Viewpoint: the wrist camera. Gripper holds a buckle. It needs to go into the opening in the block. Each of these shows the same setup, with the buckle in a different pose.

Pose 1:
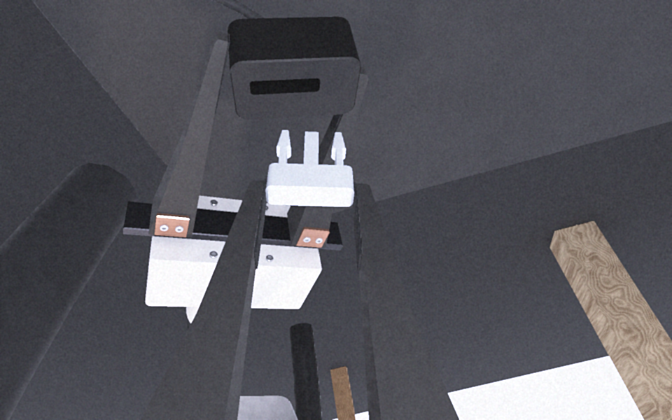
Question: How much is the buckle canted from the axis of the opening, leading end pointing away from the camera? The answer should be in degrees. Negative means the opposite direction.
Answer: +16
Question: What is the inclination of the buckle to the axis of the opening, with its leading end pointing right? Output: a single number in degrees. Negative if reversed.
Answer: +7
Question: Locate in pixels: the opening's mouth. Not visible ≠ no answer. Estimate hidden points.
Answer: (285, 86)
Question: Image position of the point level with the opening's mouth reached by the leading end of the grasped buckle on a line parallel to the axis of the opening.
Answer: (306, 107)
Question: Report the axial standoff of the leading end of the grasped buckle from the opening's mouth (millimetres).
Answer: 17.8 mm

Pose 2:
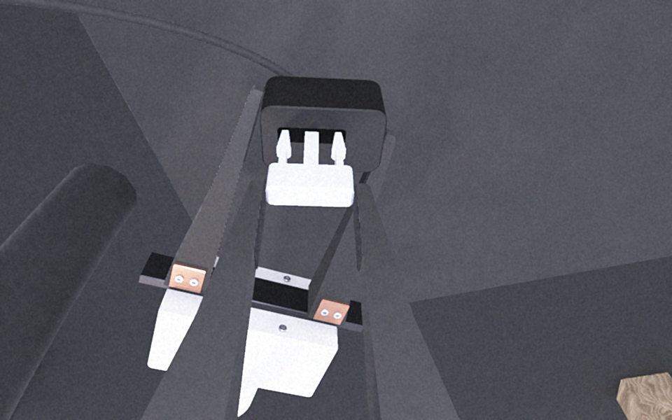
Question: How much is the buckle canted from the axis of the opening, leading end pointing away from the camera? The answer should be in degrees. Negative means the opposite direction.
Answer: 0
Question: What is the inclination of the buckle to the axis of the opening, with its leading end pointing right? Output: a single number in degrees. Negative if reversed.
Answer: 0
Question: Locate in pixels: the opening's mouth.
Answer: (311, 135)
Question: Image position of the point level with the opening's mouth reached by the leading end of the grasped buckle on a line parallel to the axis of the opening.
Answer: (311, 135)
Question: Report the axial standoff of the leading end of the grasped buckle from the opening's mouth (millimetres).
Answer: 1.2 mm

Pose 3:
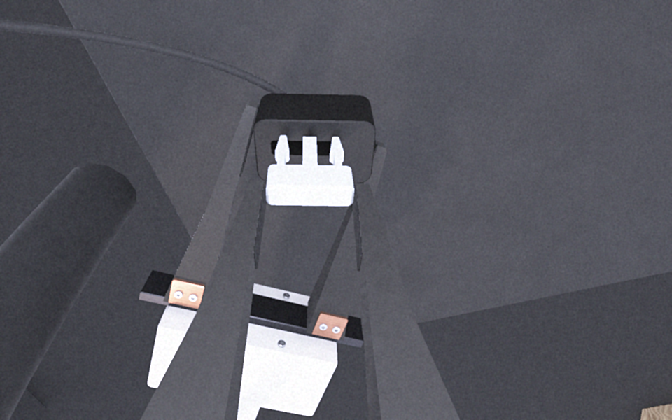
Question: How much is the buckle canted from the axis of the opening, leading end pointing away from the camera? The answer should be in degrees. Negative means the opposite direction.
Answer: 0
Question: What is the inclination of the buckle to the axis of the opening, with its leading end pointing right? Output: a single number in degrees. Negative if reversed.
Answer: -2
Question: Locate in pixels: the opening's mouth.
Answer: (304, 148)
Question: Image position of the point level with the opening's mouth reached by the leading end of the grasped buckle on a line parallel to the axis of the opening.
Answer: (309, 137)
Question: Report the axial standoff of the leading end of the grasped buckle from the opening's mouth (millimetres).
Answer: 4.1 mm

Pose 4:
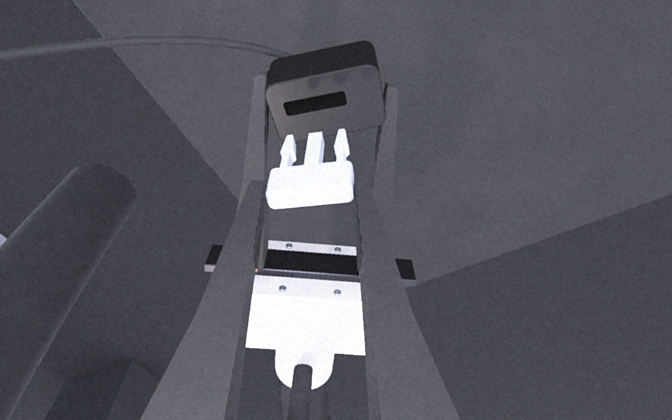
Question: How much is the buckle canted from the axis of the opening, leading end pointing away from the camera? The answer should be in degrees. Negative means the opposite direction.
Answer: +1
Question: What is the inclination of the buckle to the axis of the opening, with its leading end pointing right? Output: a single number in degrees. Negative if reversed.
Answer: +4
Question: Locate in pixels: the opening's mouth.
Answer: (315, 103)
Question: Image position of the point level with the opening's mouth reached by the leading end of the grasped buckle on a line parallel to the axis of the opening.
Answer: (317, 108)
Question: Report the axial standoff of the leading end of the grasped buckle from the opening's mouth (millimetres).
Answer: 25.1 mm

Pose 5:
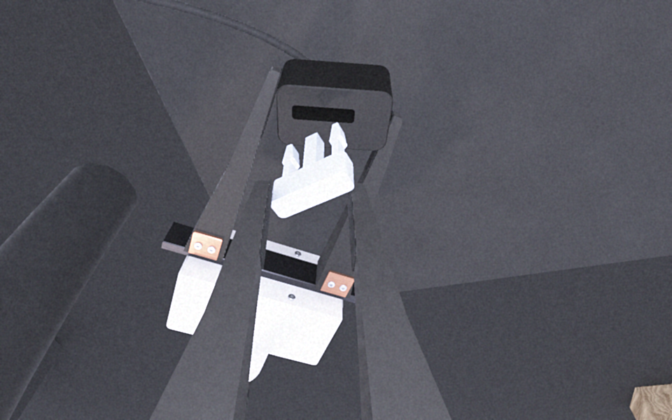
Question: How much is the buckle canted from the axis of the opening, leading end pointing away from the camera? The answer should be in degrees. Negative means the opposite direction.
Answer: +3
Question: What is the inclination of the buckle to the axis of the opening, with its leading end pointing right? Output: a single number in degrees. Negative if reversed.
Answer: -2
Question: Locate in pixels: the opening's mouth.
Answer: (323, 114)
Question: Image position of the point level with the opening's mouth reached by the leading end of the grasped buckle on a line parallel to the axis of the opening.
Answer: (318, 112)
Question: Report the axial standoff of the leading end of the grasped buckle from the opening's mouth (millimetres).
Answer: 22.6 mm

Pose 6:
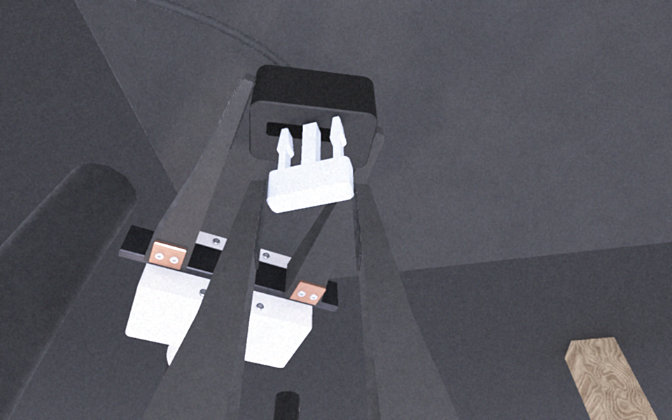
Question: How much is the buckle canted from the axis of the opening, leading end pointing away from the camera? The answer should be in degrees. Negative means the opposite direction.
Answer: -2
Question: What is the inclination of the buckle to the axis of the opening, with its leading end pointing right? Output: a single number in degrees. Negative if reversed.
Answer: -1
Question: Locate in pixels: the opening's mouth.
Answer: (300, 132)
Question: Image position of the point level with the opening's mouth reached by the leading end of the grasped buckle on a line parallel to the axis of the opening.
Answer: (312, 127)
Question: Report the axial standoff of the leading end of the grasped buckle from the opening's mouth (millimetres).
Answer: 0.9 mm
